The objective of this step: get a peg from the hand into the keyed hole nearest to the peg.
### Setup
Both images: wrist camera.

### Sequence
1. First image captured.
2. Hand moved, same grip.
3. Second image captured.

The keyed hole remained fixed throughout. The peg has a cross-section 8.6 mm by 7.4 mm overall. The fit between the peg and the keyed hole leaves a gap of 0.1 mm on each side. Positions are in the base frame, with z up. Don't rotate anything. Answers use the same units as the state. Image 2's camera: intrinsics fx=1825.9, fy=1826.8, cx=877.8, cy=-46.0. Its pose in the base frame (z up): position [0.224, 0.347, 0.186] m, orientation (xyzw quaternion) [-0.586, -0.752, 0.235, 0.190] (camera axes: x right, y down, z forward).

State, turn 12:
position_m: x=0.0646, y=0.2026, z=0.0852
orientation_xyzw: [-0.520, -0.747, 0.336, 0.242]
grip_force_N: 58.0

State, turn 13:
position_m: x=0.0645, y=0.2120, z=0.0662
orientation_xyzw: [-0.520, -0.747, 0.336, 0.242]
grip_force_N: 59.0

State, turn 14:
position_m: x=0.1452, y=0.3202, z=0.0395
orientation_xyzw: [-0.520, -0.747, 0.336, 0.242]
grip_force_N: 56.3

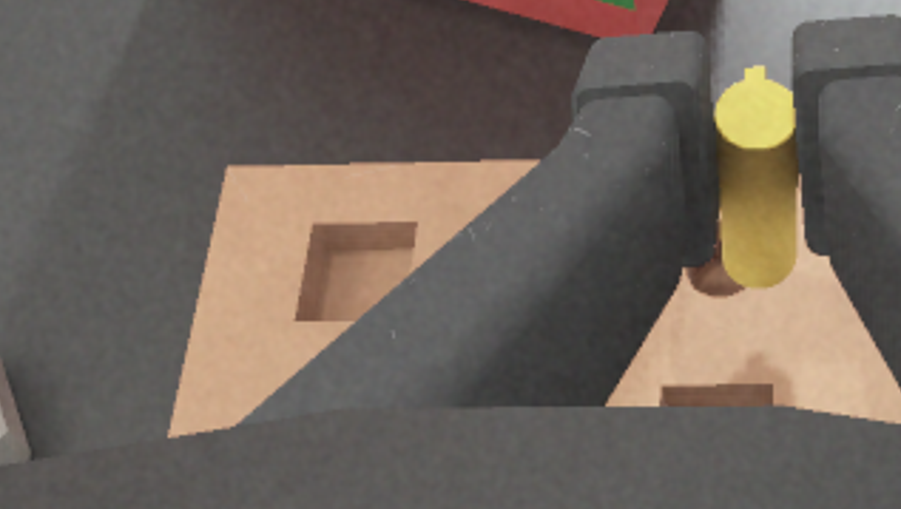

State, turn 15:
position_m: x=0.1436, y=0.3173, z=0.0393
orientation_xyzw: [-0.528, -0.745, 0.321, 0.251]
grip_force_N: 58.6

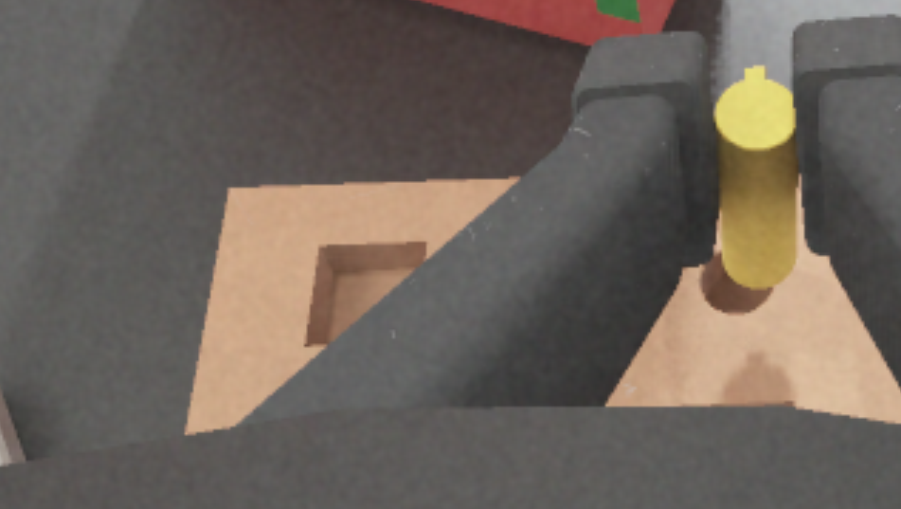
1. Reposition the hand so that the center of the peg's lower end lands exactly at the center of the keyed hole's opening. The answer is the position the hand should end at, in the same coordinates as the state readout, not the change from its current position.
x=0.1420, y=0.3139, z=0.0286
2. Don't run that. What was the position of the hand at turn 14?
x=0.1452, y=0.3202, z=0.0395
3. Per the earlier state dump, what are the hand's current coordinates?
x=0.1436, y=0.3173, z=0.0393
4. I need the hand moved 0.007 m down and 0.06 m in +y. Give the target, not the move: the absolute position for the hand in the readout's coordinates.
x=0.1436, y=0.3773, z=0.0323
